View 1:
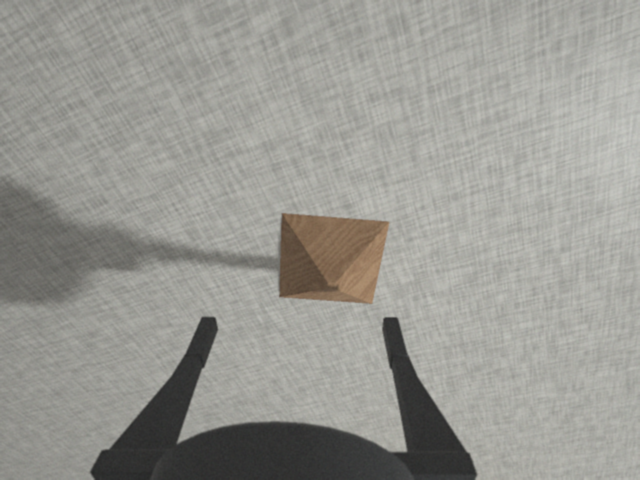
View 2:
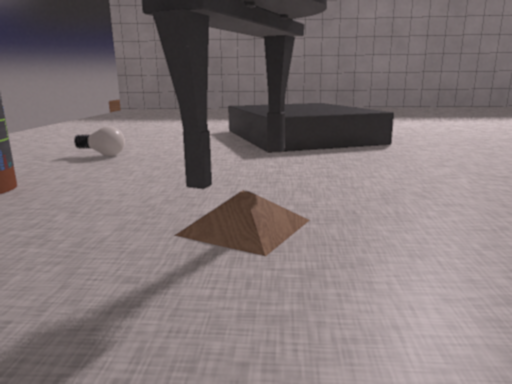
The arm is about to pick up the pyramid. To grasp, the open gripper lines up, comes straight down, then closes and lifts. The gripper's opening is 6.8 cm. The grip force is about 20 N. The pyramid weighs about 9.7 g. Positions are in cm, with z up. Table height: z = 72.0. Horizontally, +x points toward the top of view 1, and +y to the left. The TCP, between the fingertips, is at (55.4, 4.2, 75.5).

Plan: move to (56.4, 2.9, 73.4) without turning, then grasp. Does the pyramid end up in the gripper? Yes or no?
No
